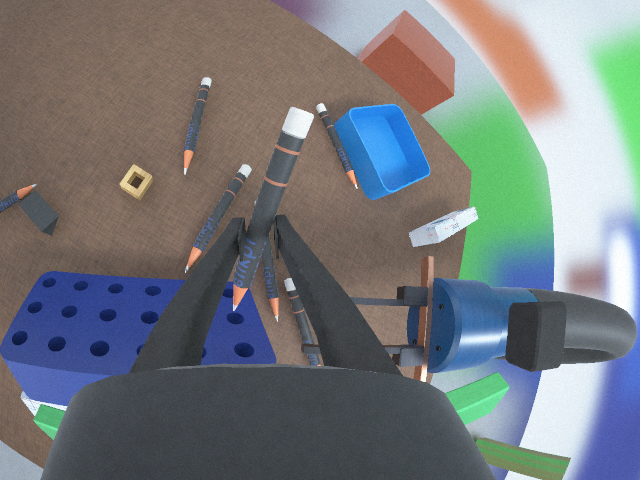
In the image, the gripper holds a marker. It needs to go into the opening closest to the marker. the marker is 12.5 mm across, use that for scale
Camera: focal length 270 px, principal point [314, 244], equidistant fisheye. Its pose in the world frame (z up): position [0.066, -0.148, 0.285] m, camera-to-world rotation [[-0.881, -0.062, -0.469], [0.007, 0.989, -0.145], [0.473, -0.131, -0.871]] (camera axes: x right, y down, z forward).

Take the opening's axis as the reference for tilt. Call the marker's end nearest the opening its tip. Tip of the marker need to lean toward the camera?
Yes

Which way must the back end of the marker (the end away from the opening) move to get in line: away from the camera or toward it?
Away from the camera

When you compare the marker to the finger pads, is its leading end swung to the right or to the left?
Left

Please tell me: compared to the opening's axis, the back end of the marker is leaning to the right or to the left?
Right

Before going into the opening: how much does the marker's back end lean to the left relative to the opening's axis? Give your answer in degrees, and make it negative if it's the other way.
-6

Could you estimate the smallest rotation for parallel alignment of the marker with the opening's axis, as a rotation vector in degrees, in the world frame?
[7, 2, 4]

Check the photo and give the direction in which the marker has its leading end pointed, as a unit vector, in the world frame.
[0.08, 0.75, -0.66]

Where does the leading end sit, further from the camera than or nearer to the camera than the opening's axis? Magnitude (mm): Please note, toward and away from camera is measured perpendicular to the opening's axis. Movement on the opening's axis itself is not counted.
Nearer, 5.4 mm

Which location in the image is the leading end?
[233, 310]

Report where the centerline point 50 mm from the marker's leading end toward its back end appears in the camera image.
[251, 252]

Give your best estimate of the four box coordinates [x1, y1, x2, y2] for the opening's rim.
[226, 312, 244, 324]

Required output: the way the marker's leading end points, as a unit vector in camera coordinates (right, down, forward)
[-0.37, 0.82, 0.43]

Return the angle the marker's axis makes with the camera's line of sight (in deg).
45°

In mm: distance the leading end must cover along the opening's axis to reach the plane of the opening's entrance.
11.7 mm

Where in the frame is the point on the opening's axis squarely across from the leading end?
[237, 306]

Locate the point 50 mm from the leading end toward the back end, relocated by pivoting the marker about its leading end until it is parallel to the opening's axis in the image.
[243, 246]
